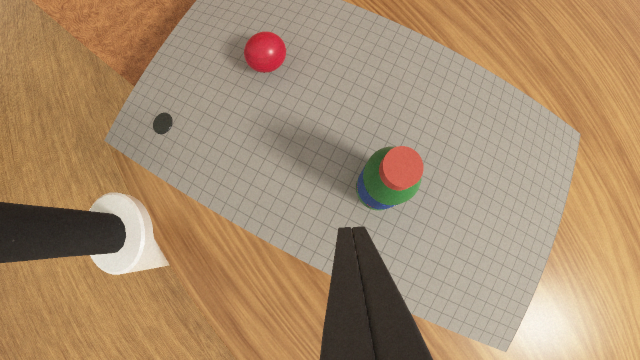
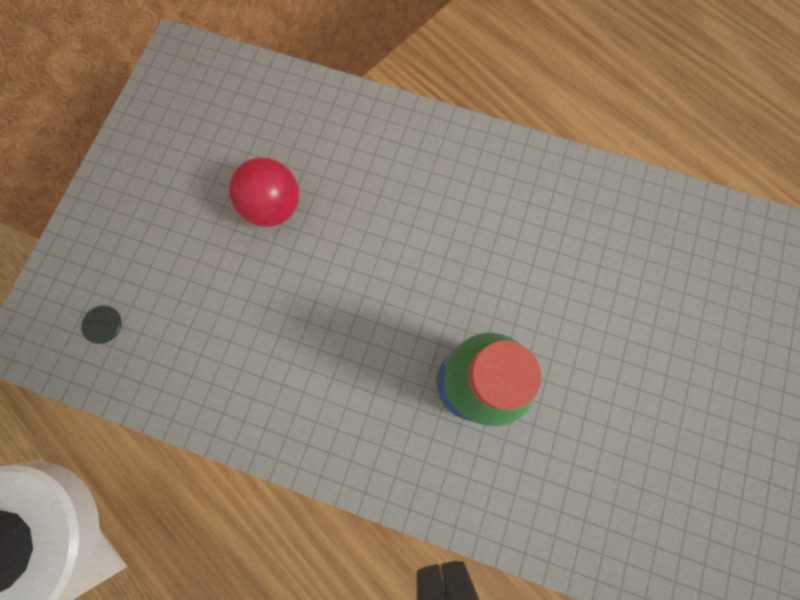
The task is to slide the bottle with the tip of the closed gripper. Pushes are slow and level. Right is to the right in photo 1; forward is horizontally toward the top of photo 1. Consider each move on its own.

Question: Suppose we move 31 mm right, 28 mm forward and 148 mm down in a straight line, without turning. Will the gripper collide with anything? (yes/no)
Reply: yes

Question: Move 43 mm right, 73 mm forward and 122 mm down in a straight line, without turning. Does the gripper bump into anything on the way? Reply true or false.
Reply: true

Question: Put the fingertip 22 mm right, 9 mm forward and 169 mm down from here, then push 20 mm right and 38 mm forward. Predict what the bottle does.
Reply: It slides along, and stays upright.
